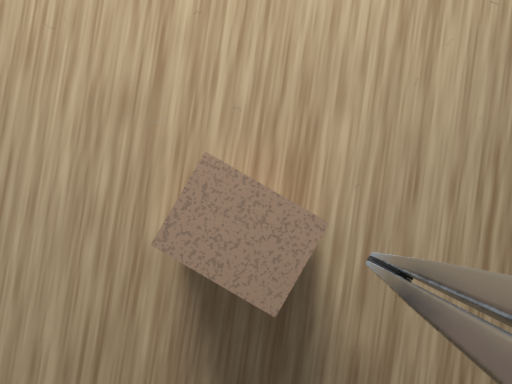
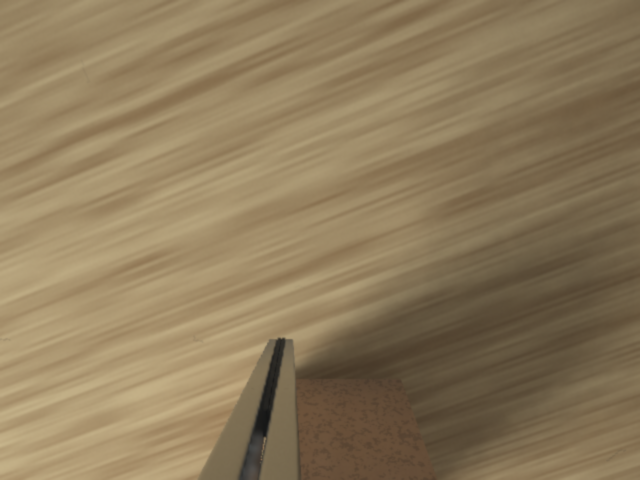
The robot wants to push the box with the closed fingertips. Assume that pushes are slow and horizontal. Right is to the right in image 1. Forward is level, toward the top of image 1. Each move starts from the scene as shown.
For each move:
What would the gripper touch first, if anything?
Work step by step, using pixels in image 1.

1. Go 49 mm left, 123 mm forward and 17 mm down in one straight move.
Path of the gripper's tip: (373, 260) to (272, 34)
Height above the table: 39 mm to 23 mm
Nothing is in the way.
Answer: Nothing

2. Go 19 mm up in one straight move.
Path of the gripper's tip: (373, 260) to (388, 268)
Height above the table: 39 mm to 58 mm
Nothing is in the way.
Answer: Nothing
